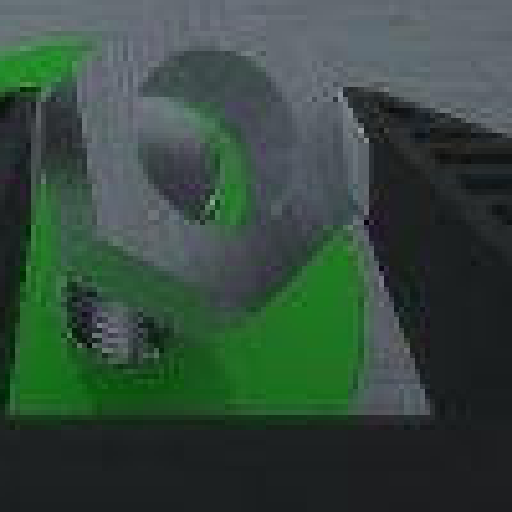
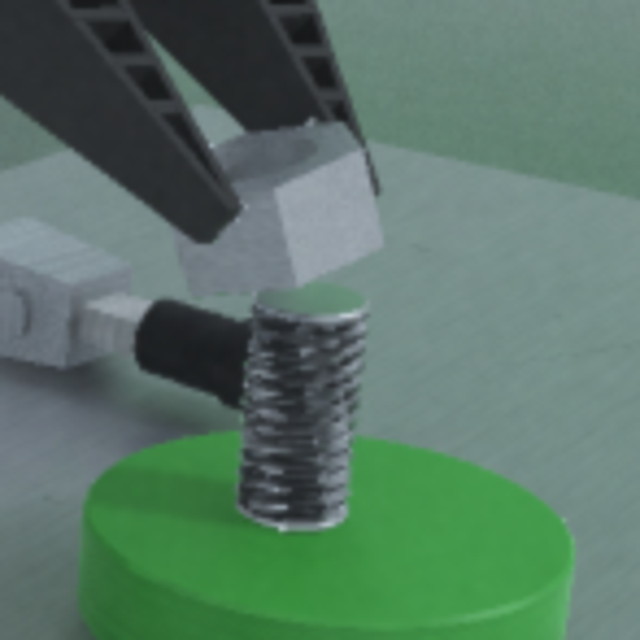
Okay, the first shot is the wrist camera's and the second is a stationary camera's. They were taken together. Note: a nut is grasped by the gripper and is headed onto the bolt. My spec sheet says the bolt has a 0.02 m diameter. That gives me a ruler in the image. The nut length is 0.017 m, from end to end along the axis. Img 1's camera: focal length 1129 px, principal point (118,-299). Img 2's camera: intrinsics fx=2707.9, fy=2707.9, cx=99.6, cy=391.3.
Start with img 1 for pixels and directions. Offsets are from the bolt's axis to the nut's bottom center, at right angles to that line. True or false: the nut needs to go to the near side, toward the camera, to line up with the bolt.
False
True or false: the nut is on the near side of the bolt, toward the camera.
True
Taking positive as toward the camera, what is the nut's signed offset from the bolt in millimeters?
+5.4 mm
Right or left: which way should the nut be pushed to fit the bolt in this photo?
It should be pushed to the left.
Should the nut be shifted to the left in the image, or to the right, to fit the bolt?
It should be shifted to the left.
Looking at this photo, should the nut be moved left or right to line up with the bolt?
It should be moved left.
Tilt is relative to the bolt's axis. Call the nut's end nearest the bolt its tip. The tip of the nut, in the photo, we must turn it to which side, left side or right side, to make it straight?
right
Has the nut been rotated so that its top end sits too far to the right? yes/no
yes
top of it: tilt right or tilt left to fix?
left
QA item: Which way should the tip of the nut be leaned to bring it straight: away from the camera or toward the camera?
The tip should be leaned 11° toward the camera.
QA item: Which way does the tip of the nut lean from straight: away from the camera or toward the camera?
The tip leans 11° away from the camera.
